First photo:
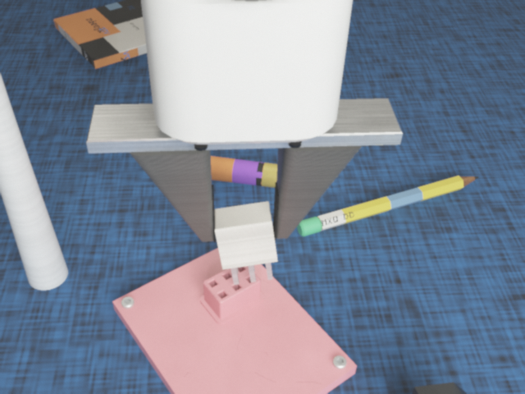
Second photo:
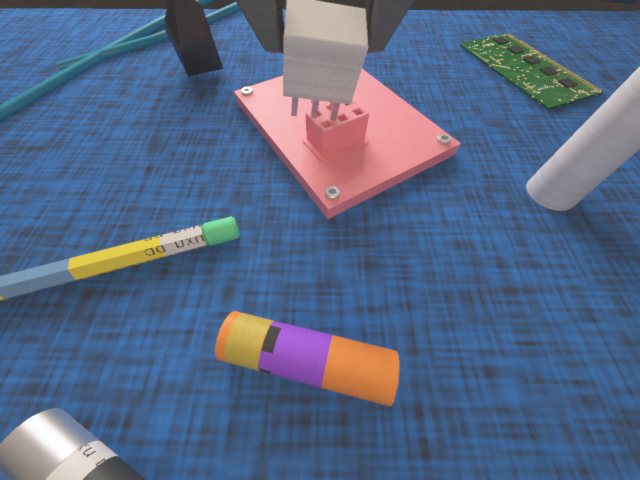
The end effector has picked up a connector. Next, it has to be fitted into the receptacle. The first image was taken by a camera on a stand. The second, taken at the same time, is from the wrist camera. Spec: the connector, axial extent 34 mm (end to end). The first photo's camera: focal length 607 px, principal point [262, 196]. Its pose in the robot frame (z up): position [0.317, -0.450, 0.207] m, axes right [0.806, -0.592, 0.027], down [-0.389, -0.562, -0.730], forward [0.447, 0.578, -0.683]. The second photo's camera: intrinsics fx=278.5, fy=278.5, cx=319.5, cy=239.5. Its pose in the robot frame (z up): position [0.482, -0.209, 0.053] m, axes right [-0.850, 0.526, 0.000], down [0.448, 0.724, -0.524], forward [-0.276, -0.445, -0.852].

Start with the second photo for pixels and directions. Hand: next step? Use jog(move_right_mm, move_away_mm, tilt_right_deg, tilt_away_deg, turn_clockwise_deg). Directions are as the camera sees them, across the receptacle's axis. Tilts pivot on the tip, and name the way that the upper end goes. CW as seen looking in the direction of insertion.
jog(9.9, 1.1, -8, 12, -32)
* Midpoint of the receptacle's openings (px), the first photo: [232, 280]
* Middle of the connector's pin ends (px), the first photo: [252, 275]
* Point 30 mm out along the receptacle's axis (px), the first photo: [231, 237]
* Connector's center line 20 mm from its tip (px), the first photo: [246, 241]
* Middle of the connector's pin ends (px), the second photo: [313, 108]
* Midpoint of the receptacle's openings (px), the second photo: [337, 112]
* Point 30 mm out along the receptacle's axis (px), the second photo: [342, 30]
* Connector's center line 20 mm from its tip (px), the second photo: [320, 64]
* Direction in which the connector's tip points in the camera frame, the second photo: [-0.14, 0.33, 0.93]
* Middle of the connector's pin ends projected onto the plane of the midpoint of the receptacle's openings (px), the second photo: [314, 113]
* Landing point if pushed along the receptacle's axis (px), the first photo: [252, 278]
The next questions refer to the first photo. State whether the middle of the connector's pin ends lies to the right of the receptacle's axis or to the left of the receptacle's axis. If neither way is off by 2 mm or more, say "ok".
Right
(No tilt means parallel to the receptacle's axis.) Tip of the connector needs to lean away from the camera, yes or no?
Yes
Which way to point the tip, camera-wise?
Away from the camera.
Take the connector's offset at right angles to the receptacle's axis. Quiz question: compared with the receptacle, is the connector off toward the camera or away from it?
Away from it
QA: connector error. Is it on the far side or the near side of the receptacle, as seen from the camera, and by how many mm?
Far side, 1.4 mm
